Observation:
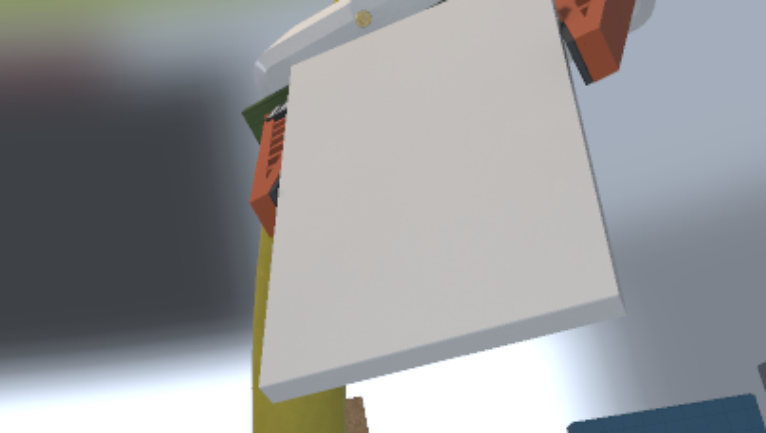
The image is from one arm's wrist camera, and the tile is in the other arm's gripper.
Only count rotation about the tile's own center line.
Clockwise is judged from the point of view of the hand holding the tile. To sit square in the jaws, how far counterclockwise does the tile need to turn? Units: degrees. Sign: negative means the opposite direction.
-3.4
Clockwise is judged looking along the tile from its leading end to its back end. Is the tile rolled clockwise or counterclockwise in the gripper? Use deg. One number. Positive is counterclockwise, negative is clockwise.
-3.4
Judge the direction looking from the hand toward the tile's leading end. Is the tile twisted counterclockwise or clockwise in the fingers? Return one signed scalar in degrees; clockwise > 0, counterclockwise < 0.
-3.4
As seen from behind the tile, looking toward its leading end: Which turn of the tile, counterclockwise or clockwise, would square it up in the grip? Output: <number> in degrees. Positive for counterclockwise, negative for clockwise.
-3.4
